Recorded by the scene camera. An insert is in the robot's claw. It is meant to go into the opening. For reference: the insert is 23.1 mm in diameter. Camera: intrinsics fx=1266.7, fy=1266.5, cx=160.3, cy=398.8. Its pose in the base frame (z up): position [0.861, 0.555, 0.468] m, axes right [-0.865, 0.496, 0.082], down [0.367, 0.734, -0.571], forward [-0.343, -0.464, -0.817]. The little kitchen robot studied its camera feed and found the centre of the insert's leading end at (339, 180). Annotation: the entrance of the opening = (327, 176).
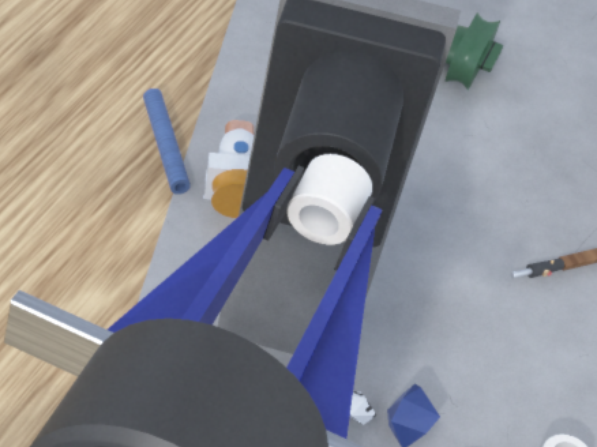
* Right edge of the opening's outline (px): (362, 186)
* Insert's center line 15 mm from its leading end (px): (323, 211)
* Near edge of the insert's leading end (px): (345, 157)
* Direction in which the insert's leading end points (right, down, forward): [0.42, -0.77, 0.49]
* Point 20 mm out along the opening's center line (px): (315, 215)
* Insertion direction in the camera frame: [0.27, -0.78, 0.57]
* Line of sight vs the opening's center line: 43.6°
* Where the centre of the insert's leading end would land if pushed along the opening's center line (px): (347, 152)
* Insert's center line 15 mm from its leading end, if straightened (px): (330, 211)
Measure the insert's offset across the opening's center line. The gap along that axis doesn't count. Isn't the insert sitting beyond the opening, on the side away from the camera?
No
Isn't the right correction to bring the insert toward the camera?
No
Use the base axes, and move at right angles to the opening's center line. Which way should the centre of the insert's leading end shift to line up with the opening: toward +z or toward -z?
-z
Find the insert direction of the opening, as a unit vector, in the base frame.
[-0.72, -0.70, 0.00]
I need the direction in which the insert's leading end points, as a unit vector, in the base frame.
[-0.81, -0.58, 0.08]
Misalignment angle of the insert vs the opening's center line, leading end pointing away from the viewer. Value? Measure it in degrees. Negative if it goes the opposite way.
-4.5
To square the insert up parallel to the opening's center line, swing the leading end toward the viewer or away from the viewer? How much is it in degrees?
Away, 4.5°
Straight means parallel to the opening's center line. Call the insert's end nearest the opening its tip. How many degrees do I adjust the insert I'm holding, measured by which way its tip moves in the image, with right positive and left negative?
-8.6°
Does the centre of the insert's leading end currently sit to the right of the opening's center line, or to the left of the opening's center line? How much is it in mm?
Right, 4 mm
